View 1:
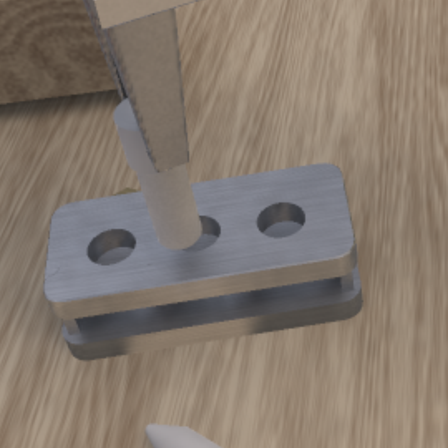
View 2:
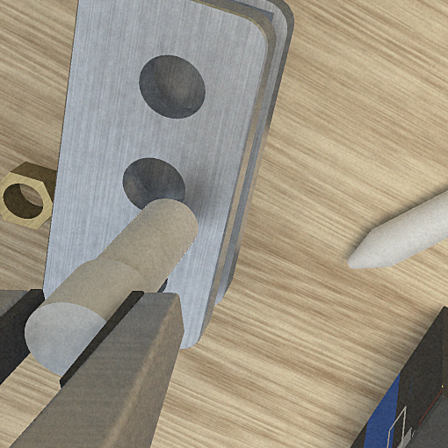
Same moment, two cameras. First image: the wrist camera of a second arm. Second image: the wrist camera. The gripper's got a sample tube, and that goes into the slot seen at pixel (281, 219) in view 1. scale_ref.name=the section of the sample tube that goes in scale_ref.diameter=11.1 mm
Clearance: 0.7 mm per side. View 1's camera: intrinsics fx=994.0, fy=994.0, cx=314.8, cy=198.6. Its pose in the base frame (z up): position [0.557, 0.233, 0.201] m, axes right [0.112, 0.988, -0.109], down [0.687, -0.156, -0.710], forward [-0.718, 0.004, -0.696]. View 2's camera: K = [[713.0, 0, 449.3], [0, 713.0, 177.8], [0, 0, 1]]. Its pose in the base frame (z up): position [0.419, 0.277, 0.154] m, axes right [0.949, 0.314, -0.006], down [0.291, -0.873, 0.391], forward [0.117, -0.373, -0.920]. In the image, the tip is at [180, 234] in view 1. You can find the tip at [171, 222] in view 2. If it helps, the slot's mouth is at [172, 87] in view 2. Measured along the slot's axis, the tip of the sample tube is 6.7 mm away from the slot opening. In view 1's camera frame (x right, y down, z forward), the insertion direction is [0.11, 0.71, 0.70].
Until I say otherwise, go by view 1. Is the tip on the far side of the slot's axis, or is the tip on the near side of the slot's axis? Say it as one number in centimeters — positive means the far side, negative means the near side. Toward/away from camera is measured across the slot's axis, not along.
-0.35

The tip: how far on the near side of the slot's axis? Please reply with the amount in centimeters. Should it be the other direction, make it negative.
0.35

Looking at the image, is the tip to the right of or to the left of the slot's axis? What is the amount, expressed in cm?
Left, 2.49 cm

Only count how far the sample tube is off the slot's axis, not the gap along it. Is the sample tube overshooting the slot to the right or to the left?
left

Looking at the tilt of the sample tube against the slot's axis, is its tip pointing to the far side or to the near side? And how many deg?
Near side, 0.3°
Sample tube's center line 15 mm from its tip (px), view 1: [167, 190]
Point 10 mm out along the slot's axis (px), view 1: [275, 191]
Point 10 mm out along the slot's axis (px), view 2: [151, 103]
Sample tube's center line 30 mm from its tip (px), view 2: [99, 308]
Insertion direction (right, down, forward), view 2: [0.01, -0.39, 0.92]
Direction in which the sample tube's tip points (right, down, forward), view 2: [0.01, -0.39, 0.92]
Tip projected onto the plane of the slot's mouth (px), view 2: [183, 207]
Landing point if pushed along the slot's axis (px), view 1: [185, 253]
